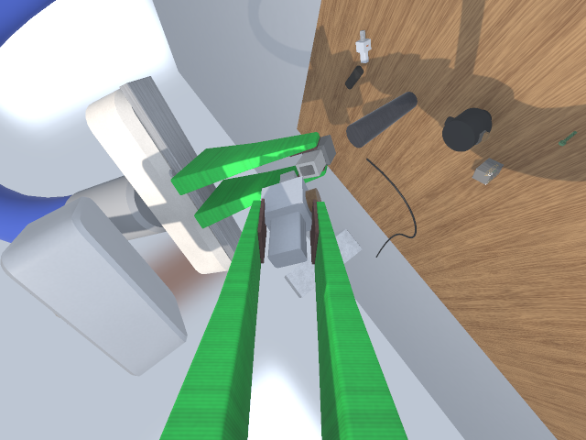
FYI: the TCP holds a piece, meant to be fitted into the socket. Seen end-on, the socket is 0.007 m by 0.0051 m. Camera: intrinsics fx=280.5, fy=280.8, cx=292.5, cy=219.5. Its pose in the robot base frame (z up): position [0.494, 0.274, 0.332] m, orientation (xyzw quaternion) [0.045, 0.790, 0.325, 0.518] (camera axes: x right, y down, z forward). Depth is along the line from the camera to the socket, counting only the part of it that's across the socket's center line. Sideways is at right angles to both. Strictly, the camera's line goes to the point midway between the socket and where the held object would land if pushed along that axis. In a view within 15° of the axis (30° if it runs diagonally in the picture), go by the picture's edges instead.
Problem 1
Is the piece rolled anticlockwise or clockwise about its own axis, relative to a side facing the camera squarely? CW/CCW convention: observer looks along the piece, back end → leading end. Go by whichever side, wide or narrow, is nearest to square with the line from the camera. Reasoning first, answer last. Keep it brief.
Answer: Across its leading end, its midline runs from (282, 178) to (296, 174)
Square to the camera, that would run from (281, 176) to (296, 176)
So it's rolled about 23° anticlockwise
Answer: anticlockwise
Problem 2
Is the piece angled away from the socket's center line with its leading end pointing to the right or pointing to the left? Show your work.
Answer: Leading end at (289, 176)
30 mm back along its center line: (288, 230)
If it were straight, that would be at (257, 220)
The difference has a component of 31.1 px to the right
At about 3.01 px/mm, that's 31.1 / 3.01 = 10.3 mm
Its back end leans asin(10.3 / 30) = 20° that way, so its leading end points to the left
Answer: left
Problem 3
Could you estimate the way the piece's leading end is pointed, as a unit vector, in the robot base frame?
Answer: [0.78, -0.24, -0.58]
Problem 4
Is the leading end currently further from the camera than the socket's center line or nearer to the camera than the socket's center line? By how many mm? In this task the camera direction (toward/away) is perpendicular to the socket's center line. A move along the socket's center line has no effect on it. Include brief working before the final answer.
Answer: Leading end at (289, 176), socket at (307, 170)
Gap along the axis ≈ 21.5 mm
Pushed straight in, it lands at (305, 153)
Its miss has a component of 13.5 px nearer to the camera
Scale that way ≈ 1.81 px/mm
Offset = 13.5 / 1.81 = 7.5 mm
Answer: 7.5 mm nearer
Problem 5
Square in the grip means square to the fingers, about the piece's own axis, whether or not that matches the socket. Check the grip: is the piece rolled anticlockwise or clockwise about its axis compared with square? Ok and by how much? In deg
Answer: 23° anticlockwise
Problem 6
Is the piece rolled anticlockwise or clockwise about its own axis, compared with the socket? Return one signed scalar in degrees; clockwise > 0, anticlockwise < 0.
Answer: 2
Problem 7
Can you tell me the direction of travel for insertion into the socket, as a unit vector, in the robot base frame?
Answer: [0.62, 0.00, -0.79]
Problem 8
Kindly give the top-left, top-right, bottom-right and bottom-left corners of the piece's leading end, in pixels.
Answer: (280, 174), (294, 170), (297, 177), (284, 182)
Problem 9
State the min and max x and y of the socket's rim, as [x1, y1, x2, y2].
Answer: [298, 164, 315, 176]
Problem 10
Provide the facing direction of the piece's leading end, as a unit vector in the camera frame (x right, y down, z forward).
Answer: [0.00, -0.72, 0.70]
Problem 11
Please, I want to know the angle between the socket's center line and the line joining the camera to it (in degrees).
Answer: 34
